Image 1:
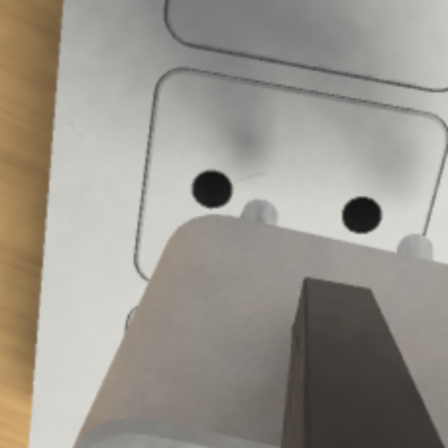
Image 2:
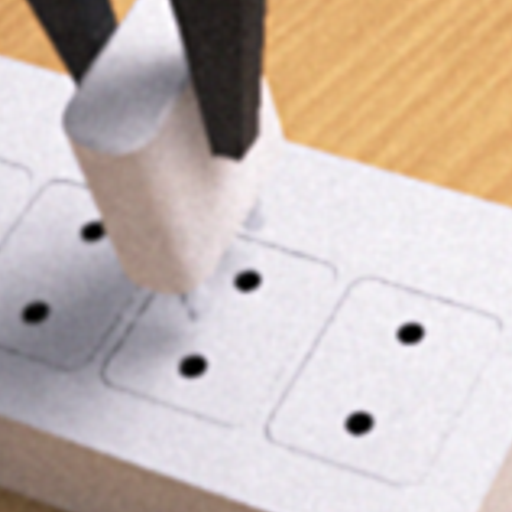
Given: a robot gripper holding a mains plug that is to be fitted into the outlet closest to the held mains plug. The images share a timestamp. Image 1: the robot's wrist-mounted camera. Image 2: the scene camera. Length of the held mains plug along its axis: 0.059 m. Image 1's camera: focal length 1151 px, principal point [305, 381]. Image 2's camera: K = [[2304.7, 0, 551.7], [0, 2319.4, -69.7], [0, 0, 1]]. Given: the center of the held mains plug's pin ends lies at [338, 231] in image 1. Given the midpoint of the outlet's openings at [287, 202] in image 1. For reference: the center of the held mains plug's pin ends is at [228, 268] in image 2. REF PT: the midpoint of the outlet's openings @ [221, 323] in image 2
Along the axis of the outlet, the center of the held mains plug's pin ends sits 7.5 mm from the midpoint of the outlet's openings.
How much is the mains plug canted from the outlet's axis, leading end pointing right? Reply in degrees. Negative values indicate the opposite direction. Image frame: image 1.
6
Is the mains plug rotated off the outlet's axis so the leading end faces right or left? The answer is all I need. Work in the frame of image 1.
Right
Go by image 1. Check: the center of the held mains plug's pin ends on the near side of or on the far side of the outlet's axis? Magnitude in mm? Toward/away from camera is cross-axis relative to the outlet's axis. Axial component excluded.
0.9 mm to the far side
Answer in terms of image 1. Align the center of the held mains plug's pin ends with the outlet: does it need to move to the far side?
No
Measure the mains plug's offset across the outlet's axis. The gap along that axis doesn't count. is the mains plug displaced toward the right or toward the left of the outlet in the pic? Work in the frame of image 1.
toward the right
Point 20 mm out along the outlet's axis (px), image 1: [287, 273]
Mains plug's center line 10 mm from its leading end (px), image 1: [332, 267]
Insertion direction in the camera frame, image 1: [-0.01, -0.52, 0.85]
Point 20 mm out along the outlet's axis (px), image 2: [200, 248]
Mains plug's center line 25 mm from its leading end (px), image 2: [197, 183]
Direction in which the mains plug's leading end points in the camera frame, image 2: [0.10, 0.65, 0.75]
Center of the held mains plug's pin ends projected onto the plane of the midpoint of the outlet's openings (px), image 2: [235, 295]
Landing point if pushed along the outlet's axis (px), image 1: [335, 207]
